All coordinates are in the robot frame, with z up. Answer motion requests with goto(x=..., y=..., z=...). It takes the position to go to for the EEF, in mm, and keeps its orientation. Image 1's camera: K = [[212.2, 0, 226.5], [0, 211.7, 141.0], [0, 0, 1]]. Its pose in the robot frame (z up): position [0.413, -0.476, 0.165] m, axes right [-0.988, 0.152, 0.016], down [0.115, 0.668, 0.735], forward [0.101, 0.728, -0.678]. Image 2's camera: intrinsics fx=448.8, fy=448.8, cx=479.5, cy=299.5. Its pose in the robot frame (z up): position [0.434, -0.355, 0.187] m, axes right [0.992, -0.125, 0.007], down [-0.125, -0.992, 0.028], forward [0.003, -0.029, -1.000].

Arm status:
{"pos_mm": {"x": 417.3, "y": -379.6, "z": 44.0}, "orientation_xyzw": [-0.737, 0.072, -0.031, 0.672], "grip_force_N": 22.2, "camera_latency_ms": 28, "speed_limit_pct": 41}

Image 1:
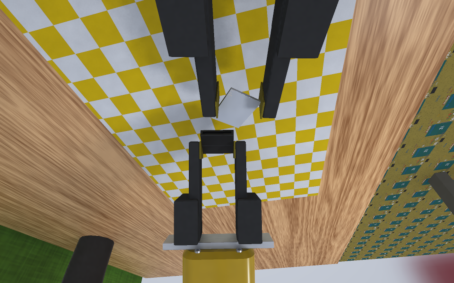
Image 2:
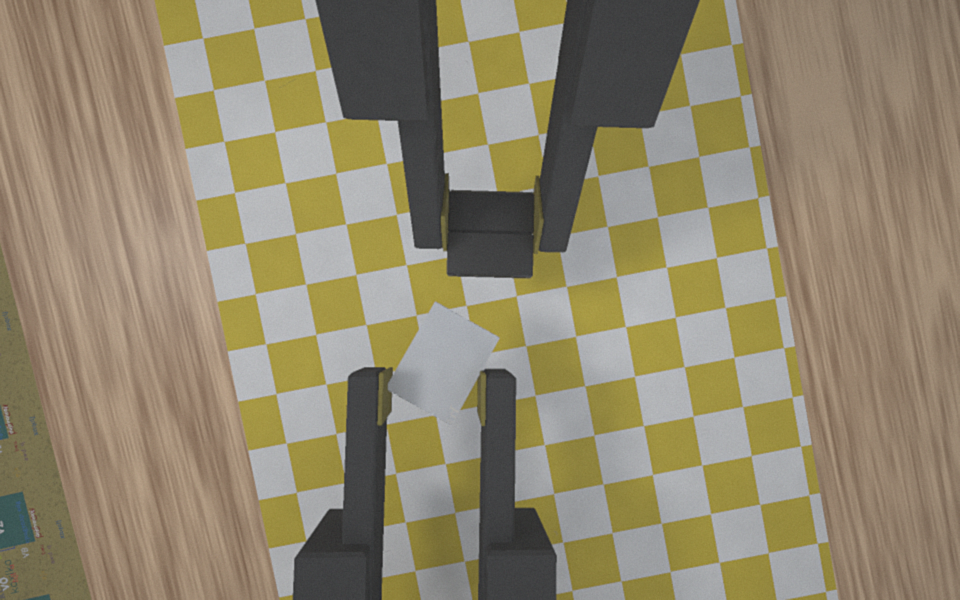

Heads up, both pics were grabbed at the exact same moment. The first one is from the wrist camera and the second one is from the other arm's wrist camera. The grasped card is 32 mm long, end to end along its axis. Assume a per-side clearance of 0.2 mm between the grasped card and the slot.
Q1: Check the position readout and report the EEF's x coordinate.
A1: 417.3 mm
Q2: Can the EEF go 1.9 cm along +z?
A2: goto(x=417.3, y=-379.6, z=63.0)
